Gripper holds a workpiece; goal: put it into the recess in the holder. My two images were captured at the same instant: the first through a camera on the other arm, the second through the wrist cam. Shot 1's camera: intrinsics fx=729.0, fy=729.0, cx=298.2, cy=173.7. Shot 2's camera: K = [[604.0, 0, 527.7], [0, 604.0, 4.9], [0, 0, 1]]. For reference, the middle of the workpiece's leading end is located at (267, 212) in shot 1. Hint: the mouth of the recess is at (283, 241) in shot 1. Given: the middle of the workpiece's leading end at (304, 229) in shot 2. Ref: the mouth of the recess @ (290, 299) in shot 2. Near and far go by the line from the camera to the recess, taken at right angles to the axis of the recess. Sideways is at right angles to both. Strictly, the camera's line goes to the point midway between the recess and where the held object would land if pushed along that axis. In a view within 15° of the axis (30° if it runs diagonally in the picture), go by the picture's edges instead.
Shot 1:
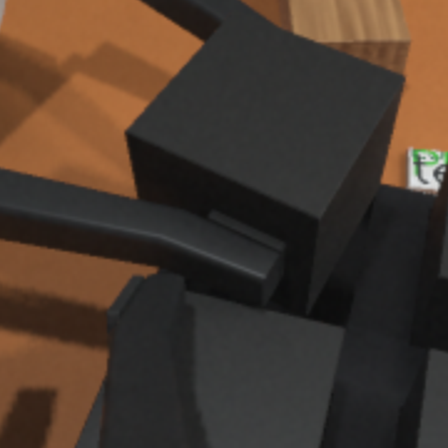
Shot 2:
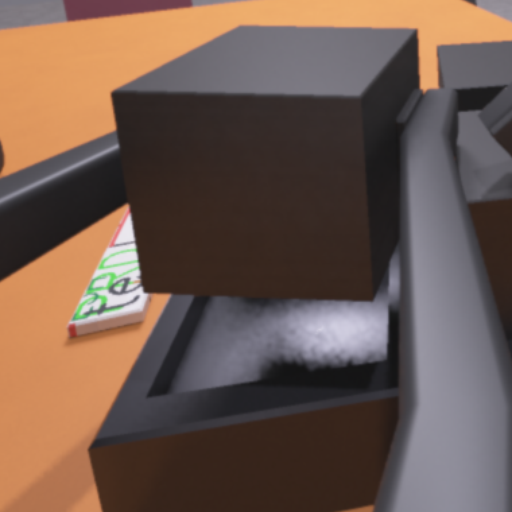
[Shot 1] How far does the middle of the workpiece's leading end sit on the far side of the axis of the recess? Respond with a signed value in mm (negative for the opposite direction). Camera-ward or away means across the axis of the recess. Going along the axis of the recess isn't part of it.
-4.7
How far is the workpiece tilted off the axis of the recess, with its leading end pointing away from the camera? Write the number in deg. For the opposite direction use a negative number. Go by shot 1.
0.9
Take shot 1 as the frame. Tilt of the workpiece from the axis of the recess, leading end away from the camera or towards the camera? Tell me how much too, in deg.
Away, 0.9 deg
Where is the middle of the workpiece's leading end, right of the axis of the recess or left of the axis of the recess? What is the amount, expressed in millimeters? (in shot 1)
Left, 4.5 mm
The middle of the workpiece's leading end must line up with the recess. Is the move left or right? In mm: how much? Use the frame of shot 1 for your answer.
Right, 4.5 mm
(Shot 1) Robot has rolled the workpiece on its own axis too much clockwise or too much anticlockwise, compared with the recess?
clockwise
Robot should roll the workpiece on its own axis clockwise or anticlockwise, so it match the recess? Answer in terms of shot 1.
anticlockwise
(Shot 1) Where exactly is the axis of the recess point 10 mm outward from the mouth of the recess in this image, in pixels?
(284, 220)
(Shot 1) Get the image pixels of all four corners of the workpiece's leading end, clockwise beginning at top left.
(236, 124), (380, 186), (305, 318), (146, 240)
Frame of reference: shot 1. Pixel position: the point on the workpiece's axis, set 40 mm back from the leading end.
(271, 104)
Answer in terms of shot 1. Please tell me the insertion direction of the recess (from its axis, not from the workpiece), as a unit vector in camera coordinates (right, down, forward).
[-0.05, 0.63, 0.78]
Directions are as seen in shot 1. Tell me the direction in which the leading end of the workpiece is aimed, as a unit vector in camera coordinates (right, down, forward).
[-0.06, 0.61, 0.79]
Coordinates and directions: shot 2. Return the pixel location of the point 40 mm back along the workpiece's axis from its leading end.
(289, 57)
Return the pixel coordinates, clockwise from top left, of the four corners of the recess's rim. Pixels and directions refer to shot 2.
(215, 251), (391, 230), (386, 359), (145, 398)
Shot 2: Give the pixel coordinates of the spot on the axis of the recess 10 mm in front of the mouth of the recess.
(286, 261)
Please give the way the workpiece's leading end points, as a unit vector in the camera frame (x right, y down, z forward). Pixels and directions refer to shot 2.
[-0.01, 0.97, 0.23]
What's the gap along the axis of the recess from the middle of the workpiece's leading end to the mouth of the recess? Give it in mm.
19.9 mm
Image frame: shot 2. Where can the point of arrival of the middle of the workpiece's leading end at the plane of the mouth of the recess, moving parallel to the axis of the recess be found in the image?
(313, 306)
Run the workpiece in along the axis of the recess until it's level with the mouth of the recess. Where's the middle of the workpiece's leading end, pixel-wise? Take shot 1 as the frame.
(266, 254)
